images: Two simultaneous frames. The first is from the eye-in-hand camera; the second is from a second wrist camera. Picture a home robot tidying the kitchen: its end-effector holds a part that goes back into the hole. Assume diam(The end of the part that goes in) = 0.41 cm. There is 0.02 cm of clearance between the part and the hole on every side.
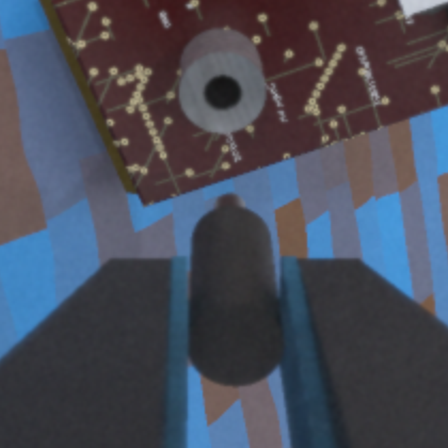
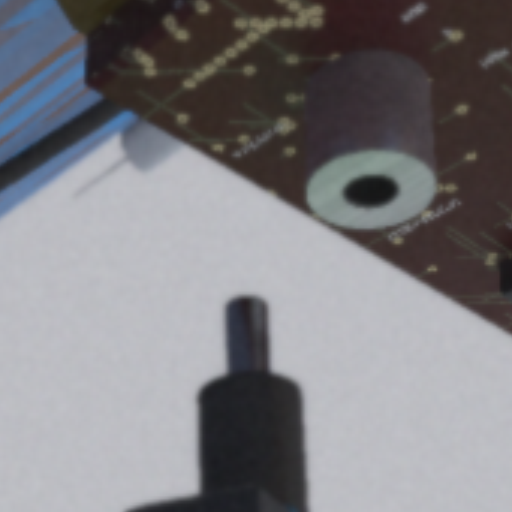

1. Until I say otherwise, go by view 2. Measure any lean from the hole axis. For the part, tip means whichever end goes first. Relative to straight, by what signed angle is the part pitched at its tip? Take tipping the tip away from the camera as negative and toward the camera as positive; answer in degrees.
-2°
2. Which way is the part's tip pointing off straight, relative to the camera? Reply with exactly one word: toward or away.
away
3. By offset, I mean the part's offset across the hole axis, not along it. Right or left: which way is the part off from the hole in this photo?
It's off to the left.
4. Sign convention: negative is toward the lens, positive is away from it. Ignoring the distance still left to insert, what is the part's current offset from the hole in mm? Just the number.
5
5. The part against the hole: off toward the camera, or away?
away
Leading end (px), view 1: (229,207)
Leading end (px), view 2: (246,306)
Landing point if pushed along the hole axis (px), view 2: (245,232)
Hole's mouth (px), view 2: (370,191)
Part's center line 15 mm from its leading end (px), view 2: (252,458)
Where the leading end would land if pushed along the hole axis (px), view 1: (227,179)
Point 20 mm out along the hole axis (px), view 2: (379,401)
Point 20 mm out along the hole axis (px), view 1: (228,160)
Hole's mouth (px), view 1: (222,93)
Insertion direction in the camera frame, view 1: [0.00, -0.38, 0.93]
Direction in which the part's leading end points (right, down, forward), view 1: [0.02, -0.34, 0.94]
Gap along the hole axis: 8 mm
